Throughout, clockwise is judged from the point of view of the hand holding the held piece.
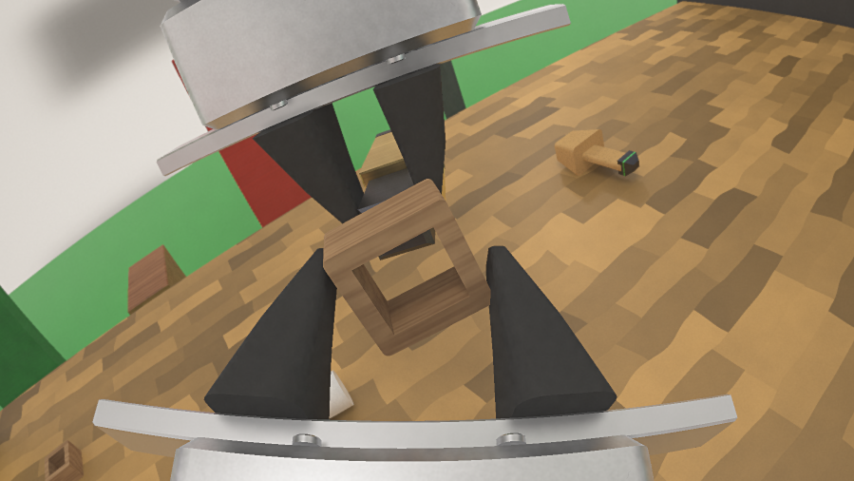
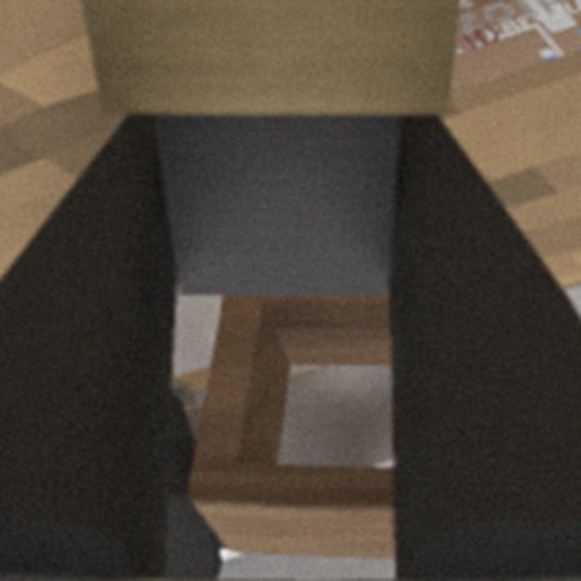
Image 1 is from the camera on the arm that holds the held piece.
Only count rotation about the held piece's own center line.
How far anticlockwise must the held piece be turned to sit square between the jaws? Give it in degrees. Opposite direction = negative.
-26

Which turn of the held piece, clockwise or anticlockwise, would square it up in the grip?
clockwise
